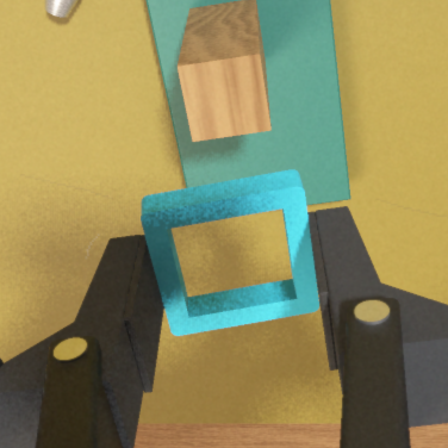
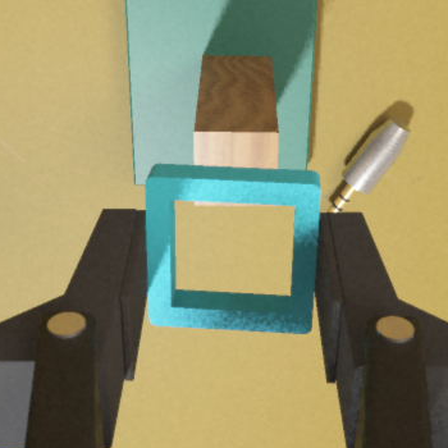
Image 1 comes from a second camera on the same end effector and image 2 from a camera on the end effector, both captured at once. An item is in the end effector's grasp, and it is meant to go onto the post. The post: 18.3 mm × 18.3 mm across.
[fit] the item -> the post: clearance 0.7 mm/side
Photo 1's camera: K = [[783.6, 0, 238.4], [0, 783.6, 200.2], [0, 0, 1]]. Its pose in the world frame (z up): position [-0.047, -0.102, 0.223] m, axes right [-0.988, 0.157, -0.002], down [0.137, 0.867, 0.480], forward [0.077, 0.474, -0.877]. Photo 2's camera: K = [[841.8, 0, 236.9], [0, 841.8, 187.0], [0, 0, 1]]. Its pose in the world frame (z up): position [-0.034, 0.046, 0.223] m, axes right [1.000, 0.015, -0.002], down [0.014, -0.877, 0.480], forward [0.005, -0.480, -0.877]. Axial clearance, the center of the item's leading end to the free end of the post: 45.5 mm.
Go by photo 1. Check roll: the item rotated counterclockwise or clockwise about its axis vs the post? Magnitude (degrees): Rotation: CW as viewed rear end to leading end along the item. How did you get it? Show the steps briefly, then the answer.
Across its leading end, its midline runs from [156, 258] to [307, 232]
Matched to the post, that would run from [156, 258] to [307, 232]
So it's rolled about 0°
So: 0°
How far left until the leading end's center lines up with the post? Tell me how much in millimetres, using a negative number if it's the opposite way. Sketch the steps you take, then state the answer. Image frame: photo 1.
Leading end at [231, 245], post at [225, 99]
Gap along the axis ≈ 45.5 mm
Pushed straight on, it lands at [233, 140]
Its miss has a component of 9.9 px right
Scale that way ≈ 4.42 px/mm
Offset = 9.9 / 4.42 = 2.2 mm
So: 2.2
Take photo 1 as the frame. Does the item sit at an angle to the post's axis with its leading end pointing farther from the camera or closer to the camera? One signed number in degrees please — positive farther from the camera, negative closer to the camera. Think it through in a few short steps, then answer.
Leading end at [231, 245]
10 mm back along its center line: [236, 280]
If it were straight, that would be at [231, 277]
The difference has a component of 3.1 px farther from the camera
At about 4.95 px/mm, that's 3.1 / 4.95 = 0.6 mm
Its rear end leans asin(0.6 / 10) = 3° that way, so its leading end points closer to the camera
So: -3
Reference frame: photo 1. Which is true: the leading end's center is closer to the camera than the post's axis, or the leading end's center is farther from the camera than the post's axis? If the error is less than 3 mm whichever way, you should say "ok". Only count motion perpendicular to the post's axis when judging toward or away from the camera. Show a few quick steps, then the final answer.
Photo 1: leading end at [231, 245], post at [225, 99]
Photo 2: leading end at [233, 241], post at [235, 169]
Let g be the gap along the axis, d the offset away from photo 1's camera, and s the offset to the right in photo 1
s ≈ 2.2 mm
In photo 1 it looks 25.8 mm out along the axis: 0.36 g + 0.93 d - 0.02 s = 25.8
In photo 2 it looks 11.9 mm out along the axis: 0.46 g - 0.87 d - 0.18 s = 11.9
Solving: g = 45.8 mm, d = 10.1 mm
So: Farther
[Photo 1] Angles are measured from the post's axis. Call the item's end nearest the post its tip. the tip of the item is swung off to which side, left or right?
left
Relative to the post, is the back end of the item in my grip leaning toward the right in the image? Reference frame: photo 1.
Yes
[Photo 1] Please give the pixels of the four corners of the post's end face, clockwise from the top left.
[177, 66], [259, 53], [271, 130], [192, 141]
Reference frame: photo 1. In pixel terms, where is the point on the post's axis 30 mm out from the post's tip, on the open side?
[222, 157]
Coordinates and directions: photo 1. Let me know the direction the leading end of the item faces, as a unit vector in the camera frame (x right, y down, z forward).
[-0.08, -0.54, 0.84]
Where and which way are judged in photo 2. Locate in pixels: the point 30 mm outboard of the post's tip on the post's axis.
[235, 243]
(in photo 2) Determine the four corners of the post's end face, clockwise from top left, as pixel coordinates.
[193, 131], [278, 132], [275, 206], [194, 205]
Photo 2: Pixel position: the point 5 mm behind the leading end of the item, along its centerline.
[231, 255]
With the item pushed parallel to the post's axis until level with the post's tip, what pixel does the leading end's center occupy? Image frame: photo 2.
[235, 127]
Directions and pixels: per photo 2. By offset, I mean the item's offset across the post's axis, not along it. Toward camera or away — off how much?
10.2 mm toward the camera.
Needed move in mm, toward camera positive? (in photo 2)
-10.2 mm
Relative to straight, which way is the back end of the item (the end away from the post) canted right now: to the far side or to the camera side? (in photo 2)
Camera side
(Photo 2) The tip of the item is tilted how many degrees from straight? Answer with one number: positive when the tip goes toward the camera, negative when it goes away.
-5°
